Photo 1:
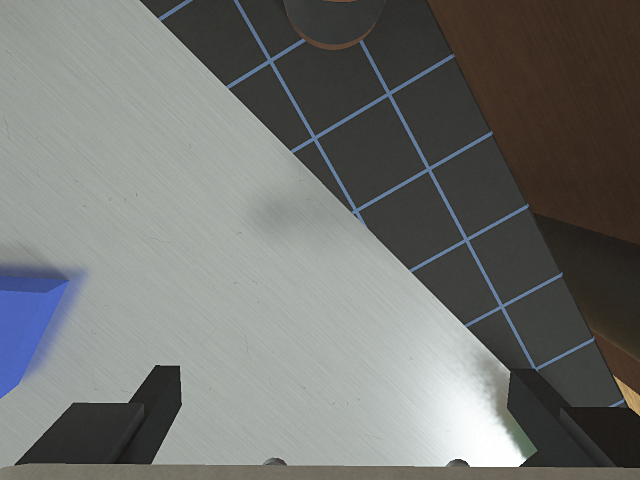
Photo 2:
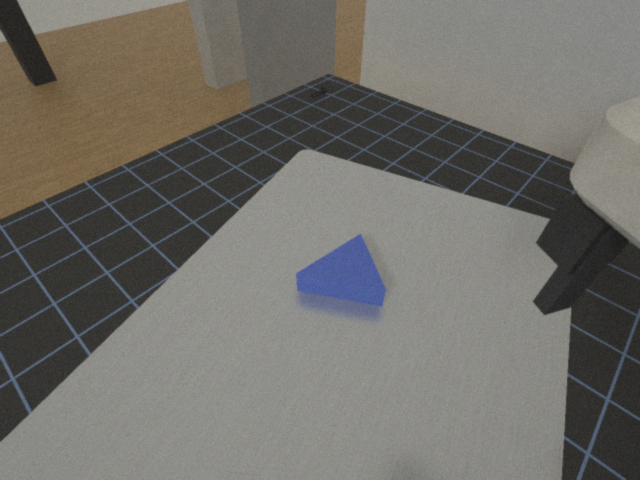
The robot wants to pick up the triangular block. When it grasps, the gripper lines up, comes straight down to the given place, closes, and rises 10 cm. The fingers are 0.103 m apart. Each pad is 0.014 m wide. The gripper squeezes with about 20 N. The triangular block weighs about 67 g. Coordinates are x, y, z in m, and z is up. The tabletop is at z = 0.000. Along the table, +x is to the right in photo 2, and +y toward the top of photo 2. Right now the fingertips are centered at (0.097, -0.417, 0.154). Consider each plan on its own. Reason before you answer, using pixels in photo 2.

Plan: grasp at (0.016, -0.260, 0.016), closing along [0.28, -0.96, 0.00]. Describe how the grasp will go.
Open fingertips: (342, 256) and (383, 346)
Their height above the table: 0.016 m
Way in: a finger hits the triangular block at (347, 246).
Answer: A finger hits the triangular block on the way in.

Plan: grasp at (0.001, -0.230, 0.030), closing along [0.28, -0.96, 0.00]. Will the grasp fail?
Open fingertips: (326, 225) and (362, 306)
Their height above the table: 0.030 m
Way in: clear.
Between the pads: nothing. They close 0.003 m short of it.
Answer: Yes
